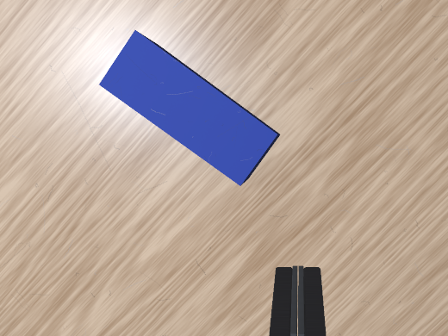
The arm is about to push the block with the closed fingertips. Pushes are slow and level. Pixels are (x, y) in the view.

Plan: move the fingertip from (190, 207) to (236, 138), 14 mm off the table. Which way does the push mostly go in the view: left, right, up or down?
up

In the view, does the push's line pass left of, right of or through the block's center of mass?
Right of it

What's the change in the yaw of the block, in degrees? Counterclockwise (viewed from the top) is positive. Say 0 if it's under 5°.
26
